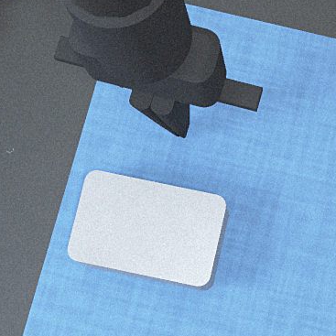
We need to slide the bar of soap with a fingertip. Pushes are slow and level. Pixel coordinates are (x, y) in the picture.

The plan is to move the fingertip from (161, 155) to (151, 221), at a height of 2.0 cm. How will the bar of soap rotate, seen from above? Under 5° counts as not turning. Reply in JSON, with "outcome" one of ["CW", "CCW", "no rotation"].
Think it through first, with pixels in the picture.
In the picture, it goes mostly down.
The center of mass is at (150, 231).
The push's line passes through the center of mass.
Pushing down, through the center of mass, slides it with almost no turn.
Answer: {"outcome": "no rotation"}
